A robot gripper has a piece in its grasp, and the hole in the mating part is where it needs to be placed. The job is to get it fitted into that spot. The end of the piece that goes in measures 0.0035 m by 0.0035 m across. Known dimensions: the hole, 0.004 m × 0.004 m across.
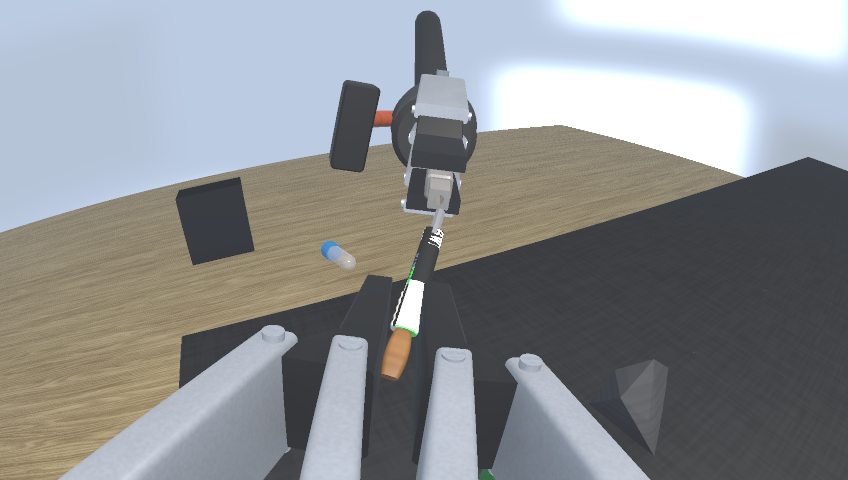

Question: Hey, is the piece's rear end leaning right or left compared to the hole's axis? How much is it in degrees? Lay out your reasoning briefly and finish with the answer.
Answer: Tip at [440, 212]
50 mm back along its center line: [407, 317]
If it were straight, that would be at [441, 291]
The difference has a component of 34.8 px left
At about 3.53 px/mm, that's 34.8 / 3.53 = 9.9 mm
Its rear end leans asin(9.9 / 50) = 11° that way, so its tip points right
Answer: 11° left
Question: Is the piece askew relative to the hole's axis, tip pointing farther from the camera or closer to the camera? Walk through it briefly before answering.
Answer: Tip at [440, 212]
50 mm back along its center line: [407, 317]
If it were straight, that would be at [441, 291]
The difference has a component of 31.4 px farther from the camera
At about 2.77 px/mm, that's 31.4 / 2.77 = 11.3 mm
Its rear end leans asin(11.3 / 50) = 13° that way, so its tip points closer to the camera
Answer: Closer
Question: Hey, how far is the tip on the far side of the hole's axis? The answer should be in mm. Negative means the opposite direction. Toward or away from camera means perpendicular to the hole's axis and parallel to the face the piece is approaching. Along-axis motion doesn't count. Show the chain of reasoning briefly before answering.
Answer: Tip at [440, 212], hole at [438, 199]
Gap along the axis ≈ 9.7 mm
Pushed straight in, it lands at [440, 201]
Its miss has a component of 2.1 px farther from the camera
Scale that way ≈ 2.3 px/mm
Offset = 2.1 / 2.3 = 0.9 mm
Answer: 0.9
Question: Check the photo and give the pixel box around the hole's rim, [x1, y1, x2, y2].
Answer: [433, 194, 443, 204]
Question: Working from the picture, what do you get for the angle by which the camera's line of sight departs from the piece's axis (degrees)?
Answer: 40
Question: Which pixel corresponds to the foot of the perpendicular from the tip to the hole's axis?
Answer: [438, 209]
